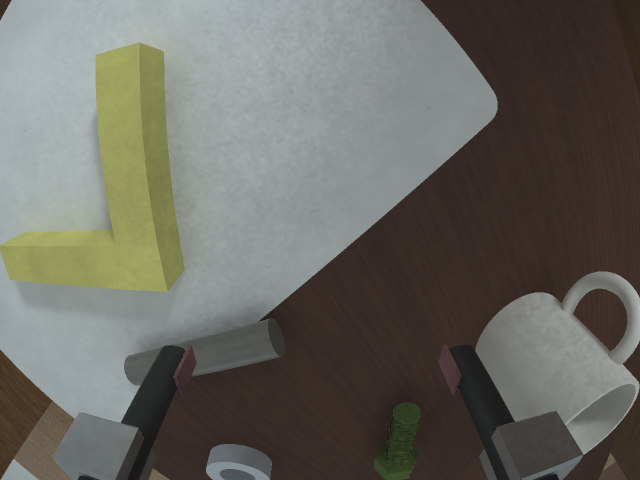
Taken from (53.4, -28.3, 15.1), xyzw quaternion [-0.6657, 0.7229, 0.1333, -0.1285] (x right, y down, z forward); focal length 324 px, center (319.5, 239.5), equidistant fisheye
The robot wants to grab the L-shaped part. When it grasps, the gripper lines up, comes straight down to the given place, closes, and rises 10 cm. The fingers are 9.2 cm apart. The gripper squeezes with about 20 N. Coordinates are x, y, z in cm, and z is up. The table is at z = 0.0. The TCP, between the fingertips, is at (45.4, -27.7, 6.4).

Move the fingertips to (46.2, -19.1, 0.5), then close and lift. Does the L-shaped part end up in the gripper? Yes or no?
No

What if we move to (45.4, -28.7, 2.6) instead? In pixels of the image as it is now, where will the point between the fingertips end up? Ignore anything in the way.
(339, 302)

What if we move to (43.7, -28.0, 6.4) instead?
(328, 390)

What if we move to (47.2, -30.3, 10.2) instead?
(422, 400)
